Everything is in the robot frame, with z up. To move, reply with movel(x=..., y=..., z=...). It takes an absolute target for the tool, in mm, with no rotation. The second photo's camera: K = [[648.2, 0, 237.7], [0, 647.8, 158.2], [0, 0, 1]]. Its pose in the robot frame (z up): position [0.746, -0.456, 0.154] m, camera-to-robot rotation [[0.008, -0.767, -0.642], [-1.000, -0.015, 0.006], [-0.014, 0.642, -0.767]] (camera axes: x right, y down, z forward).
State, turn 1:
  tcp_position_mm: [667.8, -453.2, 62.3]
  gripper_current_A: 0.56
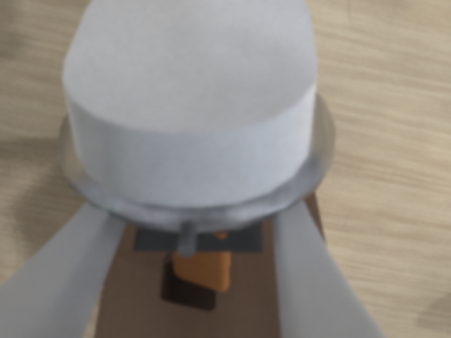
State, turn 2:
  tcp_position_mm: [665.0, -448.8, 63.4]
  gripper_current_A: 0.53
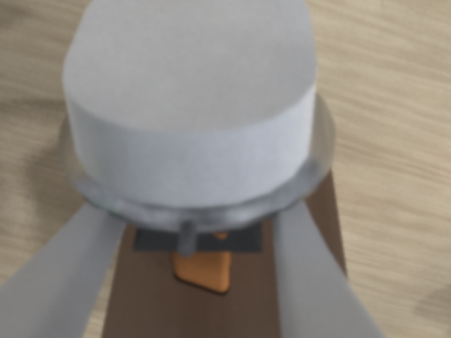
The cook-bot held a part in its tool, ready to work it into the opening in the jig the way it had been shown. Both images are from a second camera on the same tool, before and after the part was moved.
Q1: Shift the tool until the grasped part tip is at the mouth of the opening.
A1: movel(x=664.8, y=-448.6, z=63.4)
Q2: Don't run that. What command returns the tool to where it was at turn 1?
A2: movel(x=667.8, y=-453.2, z=62.3)
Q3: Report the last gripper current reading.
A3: 0.53 A
